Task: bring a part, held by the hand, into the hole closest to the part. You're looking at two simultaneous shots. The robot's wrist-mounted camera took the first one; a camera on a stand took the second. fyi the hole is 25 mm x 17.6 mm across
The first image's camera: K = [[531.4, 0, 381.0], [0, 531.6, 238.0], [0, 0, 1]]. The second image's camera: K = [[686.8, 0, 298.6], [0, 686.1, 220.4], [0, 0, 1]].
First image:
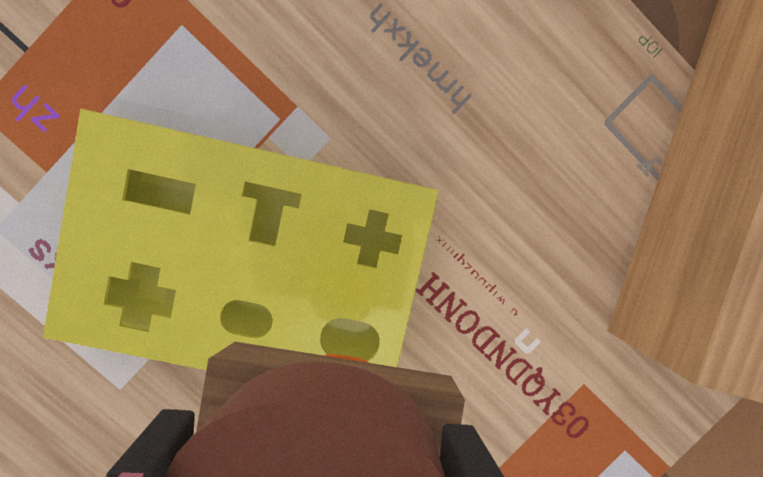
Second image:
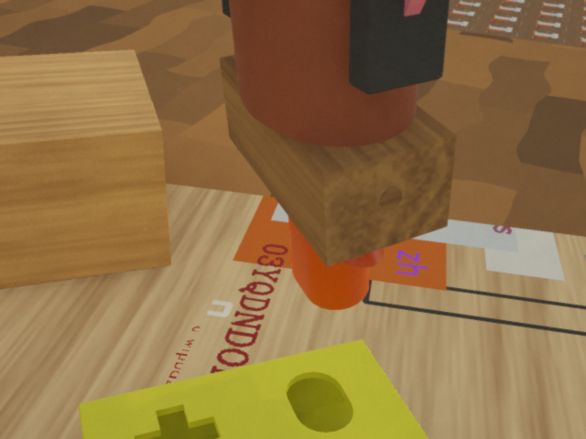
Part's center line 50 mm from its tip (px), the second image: [324, 112]
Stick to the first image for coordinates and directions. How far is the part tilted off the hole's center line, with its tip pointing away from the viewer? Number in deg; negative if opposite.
7
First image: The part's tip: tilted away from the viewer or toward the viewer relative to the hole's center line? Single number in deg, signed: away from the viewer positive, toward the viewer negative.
7
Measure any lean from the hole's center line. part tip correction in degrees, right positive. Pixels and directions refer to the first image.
-3
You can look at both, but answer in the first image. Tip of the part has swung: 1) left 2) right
2
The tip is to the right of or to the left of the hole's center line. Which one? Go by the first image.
Left
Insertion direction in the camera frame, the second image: [-0.04, 0.85, 0.52]
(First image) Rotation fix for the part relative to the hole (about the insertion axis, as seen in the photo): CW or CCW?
CW
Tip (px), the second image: [329, 280]
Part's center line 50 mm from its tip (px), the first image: [328, 434]
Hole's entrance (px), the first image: [350, 340]
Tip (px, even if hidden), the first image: [342, 381]
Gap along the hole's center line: 46.4 mm
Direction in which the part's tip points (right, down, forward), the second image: [0.05, 0.80, 0.60]
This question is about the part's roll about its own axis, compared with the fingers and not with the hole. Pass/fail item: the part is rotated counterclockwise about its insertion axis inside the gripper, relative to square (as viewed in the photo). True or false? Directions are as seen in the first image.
False
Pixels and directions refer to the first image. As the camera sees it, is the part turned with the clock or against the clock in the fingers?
with
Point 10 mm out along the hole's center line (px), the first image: [349, 348]
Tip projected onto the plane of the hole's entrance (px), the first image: [346, 338]
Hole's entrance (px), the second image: [319, 400]
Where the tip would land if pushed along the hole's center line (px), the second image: [319, 405]
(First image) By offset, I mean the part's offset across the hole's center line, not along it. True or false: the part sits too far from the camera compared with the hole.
False
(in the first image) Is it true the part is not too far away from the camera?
Yes
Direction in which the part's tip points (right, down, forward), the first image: [-0.01, 0.02, 1.00]
